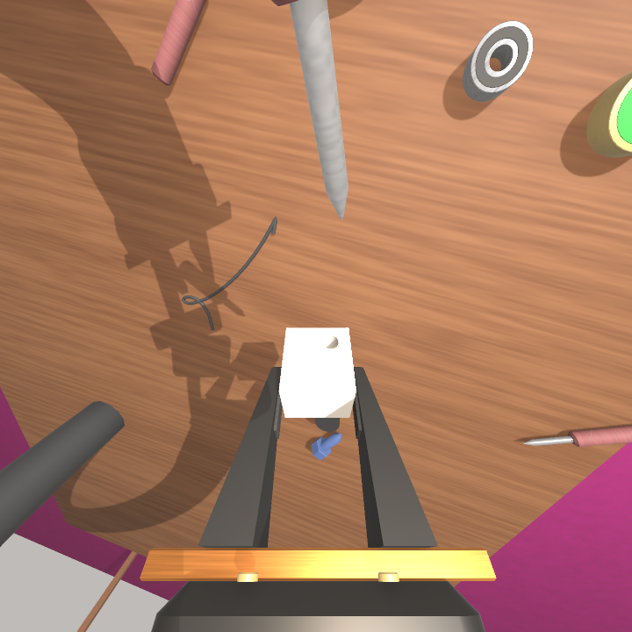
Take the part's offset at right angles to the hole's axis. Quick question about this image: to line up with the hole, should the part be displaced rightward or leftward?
It should be displaced leftward.
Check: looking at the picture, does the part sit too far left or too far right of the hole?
Too far right
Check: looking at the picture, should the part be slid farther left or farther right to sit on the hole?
Farther left
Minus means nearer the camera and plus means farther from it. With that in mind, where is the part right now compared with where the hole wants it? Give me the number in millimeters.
-2.3 mm
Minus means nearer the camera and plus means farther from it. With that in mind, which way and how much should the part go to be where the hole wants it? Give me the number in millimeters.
+2.3 mm
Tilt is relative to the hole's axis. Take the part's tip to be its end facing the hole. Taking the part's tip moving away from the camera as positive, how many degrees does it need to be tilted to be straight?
-11°
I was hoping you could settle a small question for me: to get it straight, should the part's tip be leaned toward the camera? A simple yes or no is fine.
Yes
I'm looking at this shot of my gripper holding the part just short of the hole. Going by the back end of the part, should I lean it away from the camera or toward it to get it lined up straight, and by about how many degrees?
Away from the camera, 11°
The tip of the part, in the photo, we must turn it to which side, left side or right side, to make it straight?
left
